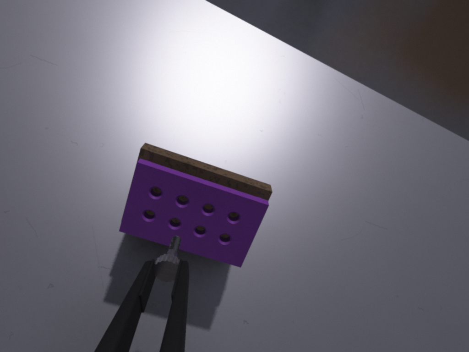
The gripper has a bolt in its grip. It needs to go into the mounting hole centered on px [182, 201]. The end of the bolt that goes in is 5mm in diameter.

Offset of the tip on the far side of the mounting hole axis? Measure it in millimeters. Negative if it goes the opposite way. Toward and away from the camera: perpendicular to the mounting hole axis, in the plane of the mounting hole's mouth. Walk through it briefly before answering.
Tip at (176,239), mounting hole at (182,201)
Gap along the axis ≈ 23.9 mm
Pushed straight in, it lands at (183,216)
Its miss has a component of 14.2 px farther from the camera
Scale that way ≈ 1.52 px/mm
Offset = 14.2 / 1.52 = 9.3 mm
Answer: 9.3

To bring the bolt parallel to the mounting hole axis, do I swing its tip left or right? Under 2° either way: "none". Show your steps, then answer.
Tip at (176,239)
20 mm back along its center line: (168,263)
If it were straight, that would be at (169,263)
The difference has a component of 0.7 px left
At about 2.17 px/mm, that's 0.7 / 2.17 = 0.3 mm
Its back end leans asin(0.3 / 20) = 1° that way, so its tip points right
Answer: none
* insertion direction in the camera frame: [0.00, -0.39, 0.92]
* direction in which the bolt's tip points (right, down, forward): [0.02, -0.39, 0.92]
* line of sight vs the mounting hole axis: 28°
